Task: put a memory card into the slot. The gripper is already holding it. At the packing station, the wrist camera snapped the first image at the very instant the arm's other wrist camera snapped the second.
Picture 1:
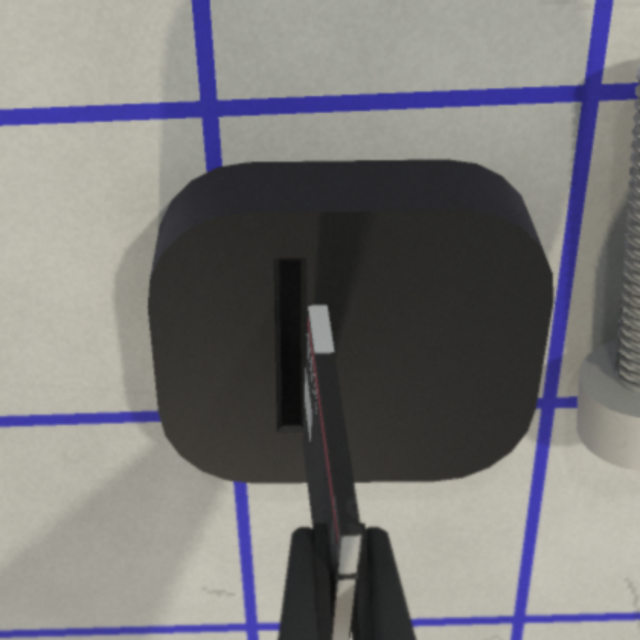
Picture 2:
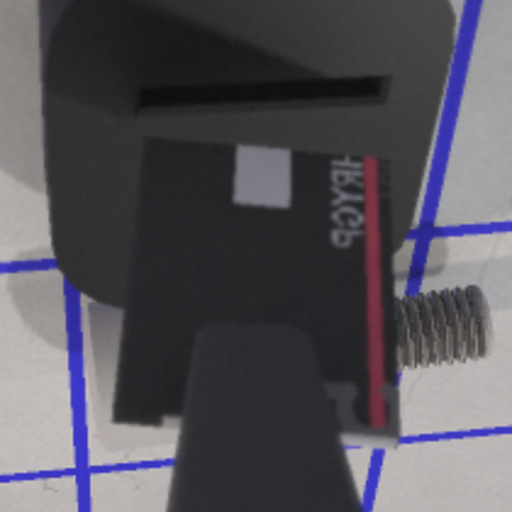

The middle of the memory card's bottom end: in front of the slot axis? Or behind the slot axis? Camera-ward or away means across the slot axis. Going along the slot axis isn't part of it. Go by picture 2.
Behind
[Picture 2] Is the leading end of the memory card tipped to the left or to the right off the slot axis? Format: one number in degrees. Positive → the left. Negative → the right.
-12
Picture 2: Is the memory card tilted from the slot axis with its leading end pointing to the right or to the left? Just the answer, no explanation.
Right
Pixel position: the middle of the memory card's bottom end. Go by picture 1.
(313, 379)
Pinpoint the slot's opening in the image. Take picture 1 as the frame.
(290, 350)
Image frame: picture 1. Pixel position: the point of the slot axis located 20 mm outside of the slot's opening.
(292, 450)
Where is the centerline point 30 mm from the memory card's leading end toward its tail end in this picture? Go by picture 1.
(341, 588)
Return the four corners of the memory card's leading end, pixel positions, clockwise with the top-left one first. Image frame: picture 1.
(308, 304), (326, 304), (318, 444), (302, 444)
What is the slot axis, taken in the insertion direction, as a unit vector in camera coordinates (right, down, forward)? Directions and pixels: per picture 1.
[0.00, -0.63, 0.78]
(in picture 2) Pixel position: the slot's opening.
(263, 96)
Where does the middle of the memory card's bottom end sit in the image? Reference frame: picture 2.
(265, 154)
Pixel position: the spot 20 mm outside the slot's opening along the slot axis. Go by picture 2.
(301, 239)
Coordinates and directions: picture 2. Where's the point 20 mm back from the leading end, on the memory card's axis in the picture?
(259, 316)
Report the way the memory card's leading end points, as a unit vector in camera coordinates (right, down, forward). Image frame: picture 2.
[0.07, -0.76, 0.64]
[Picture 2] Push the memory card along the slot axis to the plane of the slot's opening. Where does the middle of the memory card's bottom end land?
(256, 117)
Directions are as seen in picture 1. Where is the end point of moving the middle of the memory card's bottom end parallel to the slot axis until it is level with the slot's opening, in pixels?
(312, 353)
